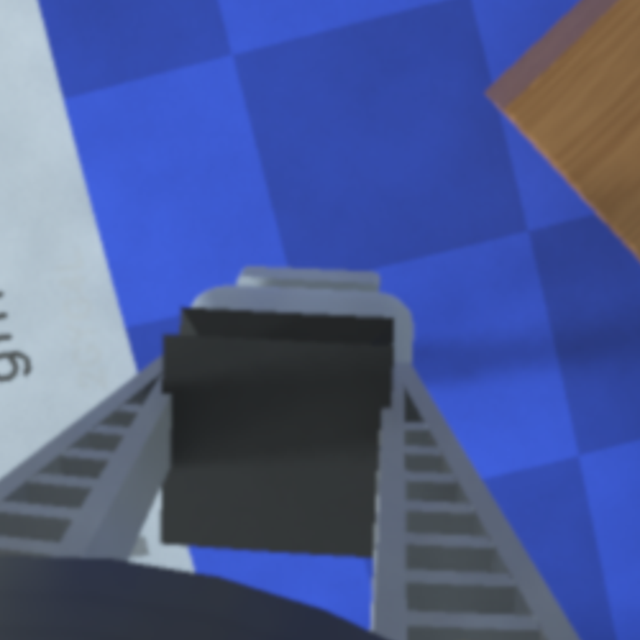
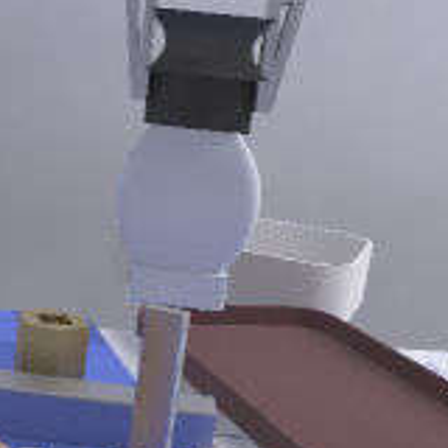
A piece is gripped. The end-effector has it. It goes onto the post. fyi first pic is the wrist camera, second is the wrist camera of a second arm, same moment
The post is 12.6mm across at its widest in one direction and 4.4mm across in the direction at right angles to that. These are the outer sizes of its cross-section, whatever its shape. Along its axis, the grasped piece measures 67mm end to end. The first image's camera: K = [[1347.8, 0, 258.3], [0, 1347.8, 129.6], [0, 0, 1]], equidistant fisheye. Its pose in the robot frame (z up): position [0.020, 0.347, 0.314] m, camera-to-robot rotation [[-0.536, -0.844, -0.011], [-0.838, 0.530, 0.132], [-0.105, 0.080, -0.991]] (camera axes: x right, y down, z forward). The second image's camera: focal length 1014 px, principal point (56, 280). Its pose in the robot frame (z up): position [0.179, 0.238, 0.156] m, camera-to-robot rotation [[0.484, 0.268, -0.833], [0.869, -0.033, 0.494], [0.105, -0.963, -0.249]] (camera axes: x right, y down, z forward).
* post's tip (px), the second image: (168, 309)
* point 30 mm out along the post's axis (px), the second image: (182, 204)
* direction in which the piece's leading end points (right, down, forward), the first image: [0.10, -0.11, 0.99]
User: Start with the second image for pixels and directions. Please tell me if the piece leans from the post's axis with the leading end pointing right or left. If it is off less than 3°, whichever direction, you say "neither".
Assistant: neither
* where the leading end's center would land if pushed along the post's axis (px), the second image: (167, 347)
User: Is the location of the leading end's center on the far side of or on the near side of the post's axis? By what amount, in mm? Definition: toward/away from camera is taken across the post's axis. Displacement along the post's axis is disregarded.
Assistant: near side, 36 mm
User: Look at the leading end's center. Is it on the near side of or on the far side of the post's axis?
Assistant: near side
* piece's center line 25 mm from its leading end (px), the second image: (187, 198)
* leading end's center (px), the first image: (309, 311)
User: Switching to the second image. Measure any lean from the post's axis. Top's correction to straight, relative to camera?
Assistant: 2° toward the camera.
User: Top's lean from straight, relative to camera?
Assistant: 2° away from the camera.
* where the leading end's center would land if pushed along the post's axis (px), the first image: (314, 296)
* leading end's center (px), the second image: (173, 299)
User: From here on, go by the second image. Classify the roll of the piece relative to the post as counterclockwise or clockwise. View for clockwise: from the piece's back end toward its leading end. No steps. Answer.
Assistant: counterclockwise
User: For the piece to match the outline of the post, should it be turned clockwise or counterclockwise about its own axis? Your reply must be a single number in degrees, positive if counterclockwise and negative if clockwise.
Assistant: -20
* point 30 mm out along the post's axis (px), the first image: (287, 549)
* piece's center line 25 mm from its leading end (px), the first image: (299, 352)
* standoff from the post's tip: 13 mm
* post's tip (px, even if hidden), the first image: (301, 487)
